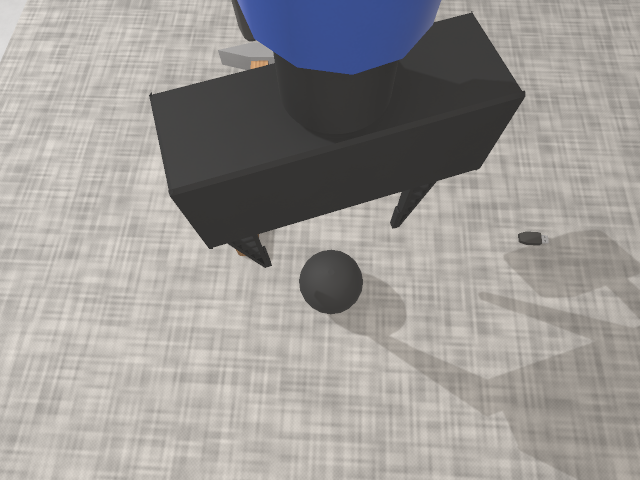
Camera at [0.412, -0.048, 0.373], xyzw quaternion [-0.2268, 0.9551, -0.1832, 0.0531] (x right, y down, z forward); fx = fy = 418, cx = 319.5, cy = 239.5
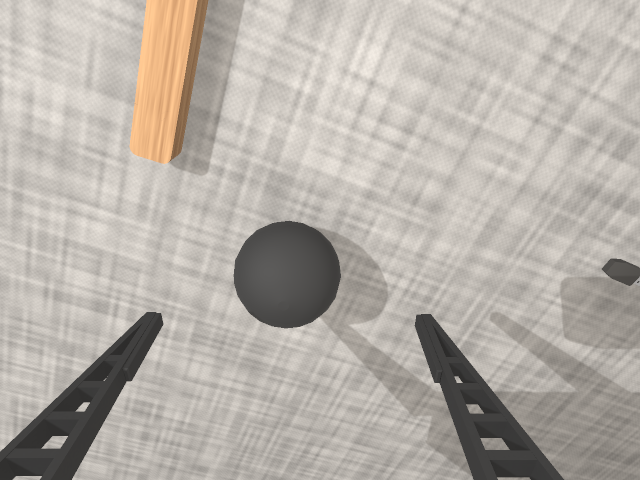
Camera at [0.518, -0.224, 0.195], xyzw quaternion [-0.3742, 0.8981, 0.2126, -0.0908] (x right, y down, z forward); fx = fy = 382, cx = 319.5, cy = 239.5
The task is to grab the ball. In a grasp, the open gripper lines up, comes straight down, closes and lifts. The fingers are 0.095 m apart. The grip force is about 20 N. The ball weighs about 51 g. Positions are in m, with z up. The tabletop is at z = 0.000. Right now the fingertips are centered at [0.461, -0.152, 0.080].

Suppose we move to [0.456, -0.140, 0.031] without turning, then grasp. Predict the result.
It's held firmly, and lifts cleanly.

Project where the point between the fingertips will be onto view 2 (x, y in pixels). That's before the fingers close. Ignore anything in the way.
[287, 276]

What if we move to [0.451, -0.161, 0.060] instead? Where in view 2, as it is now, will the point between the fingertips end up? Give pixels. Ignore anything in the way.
[322, 289]

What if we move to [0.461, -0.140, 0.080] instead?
[267, 336]

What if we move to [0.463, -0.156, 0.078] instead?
[292, 306]

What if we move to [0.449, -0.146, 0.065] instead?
[303, 321]
